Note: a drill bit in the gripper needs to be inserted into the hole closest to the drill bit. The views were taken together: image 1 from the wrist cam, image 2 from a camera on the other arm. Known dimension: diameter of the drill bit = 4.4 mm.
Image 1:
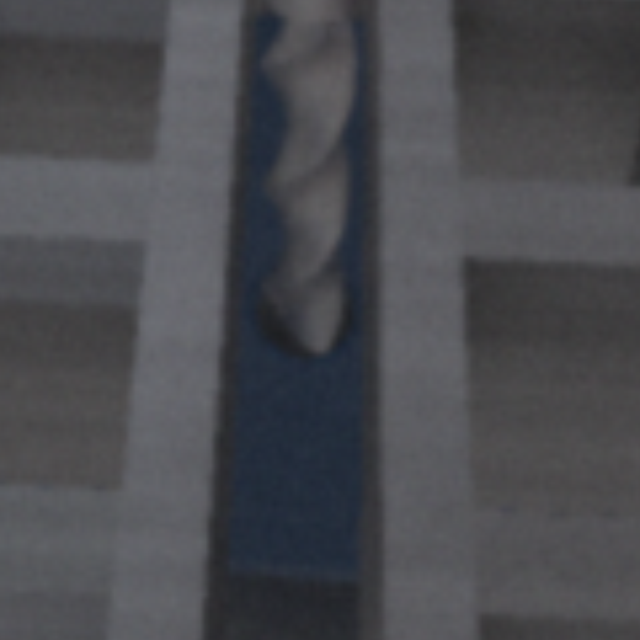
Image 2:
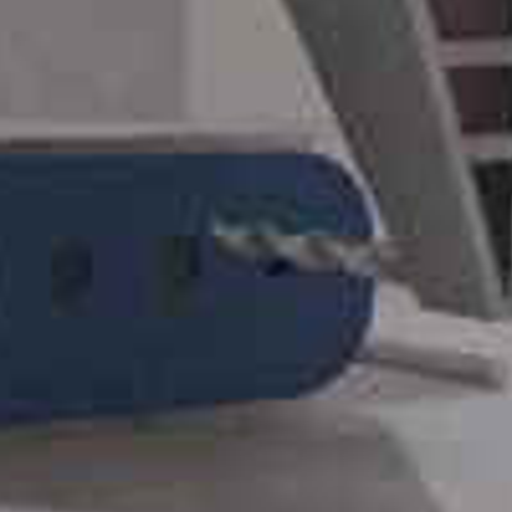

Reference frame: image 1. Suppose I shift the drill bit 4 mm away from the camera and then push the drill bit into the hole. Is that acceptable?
Yes. It's already straight, so go ahead.
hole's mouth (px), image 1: (304, 302)
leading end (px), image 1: (301, 315)
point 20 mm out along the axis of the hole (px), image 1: (304, 125)
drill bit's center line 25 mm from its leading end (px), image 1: (308, 69)
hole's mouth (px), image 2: (181, 261)
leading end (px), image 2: (219, 232)
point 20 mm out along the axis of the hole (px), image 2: (279, 279)
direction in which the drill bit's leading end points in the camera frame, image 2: [-0.48, 0.00, 0.88]
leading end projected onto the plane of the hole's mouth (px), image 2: (181, 226)
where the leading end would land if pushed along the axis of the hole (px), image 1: (302, 381)
